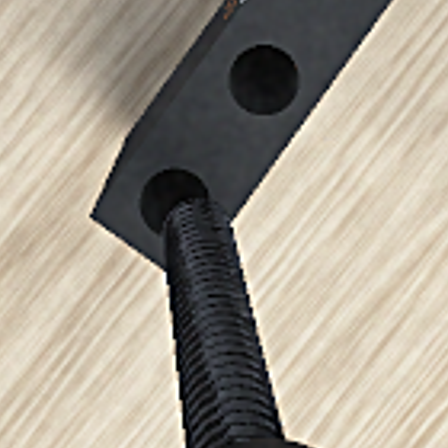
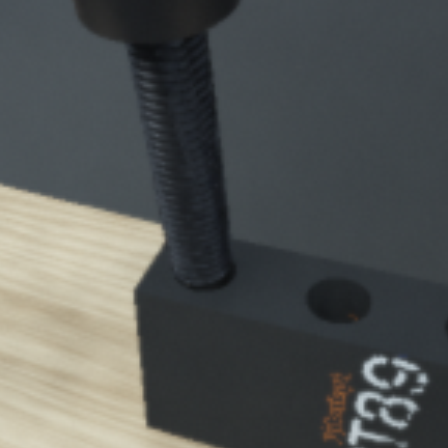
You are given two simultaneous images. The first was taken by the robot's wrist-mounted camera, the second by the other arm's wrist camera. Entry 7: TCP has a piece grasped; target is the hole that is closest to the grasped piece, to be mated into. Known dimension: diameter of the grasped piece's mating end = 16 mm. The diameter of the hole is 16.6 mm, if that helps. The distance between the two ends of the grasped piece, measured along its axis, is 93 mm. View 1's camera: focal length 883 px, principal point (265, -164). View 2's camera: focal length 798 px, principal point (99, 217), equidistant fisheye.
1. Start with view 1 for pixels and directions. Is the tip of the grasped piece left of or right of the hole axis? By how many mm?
right, 6 mm

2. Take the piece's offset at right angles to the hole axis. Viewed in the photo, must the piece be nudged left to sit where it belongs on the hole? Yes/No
Yes

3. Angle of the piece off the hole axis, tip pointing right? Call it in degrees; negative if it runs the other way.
-11

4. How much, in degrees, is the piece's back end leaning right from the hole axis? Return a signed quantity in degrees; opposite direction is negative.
11

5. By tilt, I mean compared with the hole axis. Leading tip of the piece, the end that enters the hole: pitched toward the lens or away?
Toward the lens

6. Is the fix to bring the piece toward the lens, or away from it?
Toward the lens, 1 mm.

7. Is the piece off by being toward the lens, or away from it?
Away from the lens, 1 mm.
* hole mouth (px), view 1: (174, 203)
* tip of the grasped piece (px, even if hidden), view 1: (196, 229)
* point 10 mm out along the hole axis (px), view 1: (170, 222)
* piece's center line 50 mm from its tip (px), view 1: (225, 393)
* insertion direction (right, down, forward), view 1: [0.00, 0.00, 1.00]
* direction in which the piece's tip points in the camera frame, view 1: [-0.17, -0.12, 0.98]
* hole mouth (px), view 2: (204, 269)
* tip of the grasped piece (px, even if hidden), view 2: (201, 261)
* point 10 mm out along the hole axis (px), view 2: (204, 239)
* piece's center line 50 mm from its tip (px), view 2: (177, 107)
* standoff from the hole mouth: 8 mm
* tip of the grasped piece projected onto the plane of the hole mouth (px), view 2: (201, 285)
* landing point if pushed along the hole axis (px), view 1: (199, 213)

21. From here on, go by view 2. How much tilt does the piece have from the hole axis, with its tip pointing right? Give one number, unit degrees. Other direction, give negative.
4

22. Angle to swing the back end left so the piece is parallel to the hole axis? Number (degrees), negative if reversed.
-4

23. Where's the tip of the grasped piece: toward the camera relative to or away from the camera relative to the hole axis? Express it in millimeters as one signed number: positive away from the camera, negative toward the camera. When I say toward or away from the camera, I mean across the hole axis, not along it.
-6

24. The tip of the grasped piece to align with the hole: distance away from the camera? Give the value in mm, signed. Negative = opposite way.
6
